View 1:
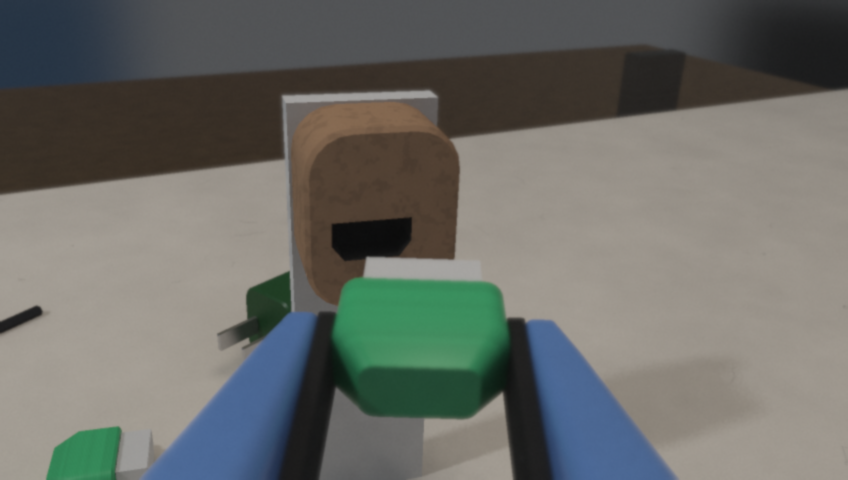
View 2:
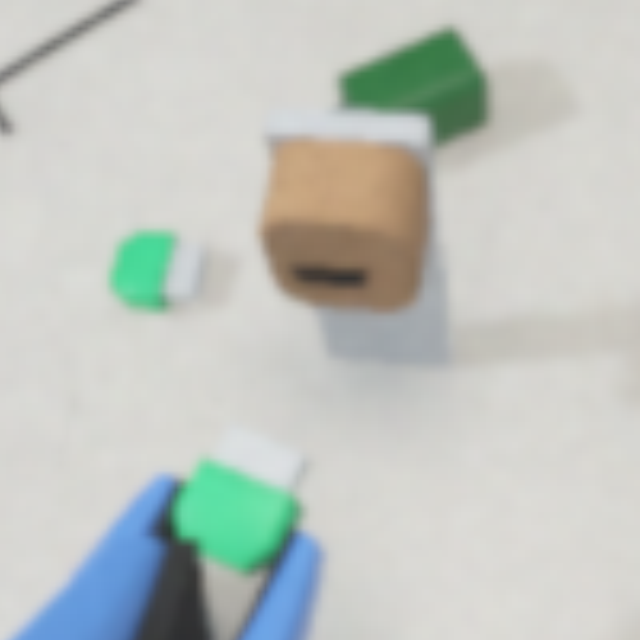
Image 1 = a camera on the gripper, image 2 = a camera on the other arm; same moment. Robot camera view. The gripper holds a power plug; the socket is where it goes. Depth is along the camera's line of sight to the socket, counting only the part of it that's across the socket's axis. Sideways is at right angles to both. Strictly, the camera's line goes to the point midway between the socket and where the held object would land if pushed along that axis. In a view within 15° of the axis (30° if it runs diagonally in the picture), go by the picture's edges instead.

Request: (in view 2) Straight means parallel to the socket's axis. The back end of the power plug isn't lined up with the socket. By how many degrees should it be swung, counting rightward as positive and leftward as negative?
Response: +16°

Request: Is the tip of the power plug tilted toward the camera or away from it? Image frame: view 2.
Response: toward

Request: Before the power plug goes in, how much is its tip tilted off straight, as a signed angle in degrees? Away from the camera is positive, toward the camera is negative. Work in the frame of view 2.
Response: -8°

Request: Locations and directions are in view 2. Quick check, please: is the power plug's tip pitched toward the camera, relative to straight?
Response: Yes

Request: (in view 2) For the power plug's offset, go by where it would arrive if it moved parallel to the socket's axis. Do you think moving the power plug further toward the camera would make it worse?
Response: Yes

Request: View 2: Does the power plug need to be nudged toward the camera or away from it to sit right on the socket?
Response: Away from it

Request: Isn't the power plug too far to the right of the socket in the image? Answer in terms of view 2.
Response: No

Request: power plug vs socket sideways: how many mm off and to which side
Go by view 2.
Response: 5.5 mm, left
